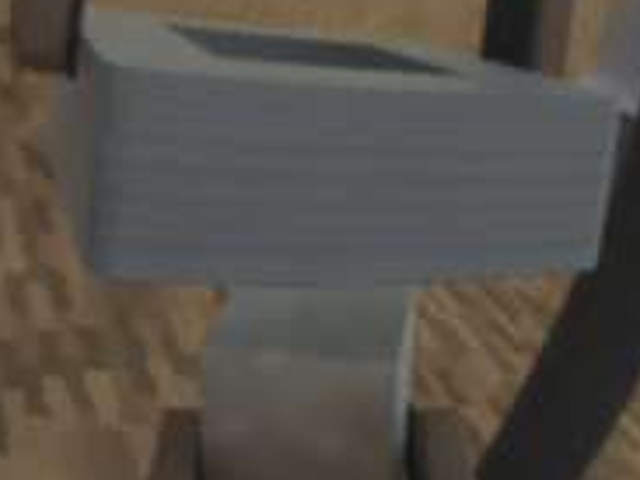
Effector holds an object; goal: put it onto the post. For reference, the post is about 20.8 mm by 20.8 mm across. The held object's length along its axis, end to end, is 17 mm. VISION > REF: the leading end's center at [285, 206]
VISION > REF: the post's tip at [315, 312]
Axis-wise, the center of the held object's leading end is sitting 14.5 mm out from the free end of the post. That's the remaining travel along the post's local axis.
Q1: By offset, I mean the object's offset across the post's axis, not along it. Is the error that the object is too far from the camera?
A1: No
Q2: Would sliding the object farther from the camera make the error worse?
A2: No
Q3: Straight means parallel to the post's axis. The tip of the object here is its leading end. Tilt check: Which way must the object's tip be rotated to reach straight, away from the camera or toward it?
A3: The tip must be rotated 4° away from the camera.
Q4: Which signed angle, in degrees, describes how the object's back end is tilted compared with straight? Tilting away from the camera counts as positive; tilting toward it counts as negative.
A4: +4°
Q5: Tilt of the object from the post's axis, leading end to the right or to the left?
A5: left
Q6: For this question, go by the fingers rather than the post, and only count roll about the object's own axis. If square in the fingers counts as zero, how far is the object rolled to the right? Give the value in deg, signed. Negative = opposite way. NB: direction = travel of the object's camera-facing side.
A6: 0
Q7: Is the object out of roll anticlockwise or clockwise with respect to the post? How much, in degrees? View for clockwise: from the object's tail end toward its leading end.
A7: 30° anticlockwise
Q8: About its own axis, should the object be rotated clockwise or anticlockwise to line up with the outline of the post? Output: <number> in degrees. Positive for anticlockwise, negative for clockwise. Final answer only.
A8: -30
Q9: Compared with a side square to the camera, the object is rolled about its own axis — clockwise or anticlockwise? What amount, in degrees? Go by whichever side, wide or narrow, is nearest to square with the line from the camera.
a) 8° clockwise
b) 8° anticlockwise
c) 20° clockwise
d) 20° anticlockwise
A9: d
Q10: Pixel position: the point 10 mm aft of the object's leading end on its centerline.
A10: [297, 115]
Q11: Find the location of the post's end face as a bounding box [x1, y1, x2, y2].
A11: [199, 270, 415, 362]
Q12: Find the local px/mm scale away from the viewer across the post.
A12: 3.7
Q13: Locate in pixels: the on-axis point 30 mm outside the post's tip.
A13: [319, 58]
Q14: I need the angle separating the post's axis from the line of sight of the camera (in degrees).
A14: 64
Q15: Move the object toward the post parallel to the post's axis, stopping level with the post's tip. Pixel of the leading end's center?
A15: [284, 326]
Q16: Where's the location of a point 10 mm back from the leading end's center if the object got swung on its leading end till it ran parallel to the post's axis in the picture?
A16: [286, 116]
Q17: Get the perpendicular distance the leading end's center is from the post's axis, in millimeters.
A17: 5
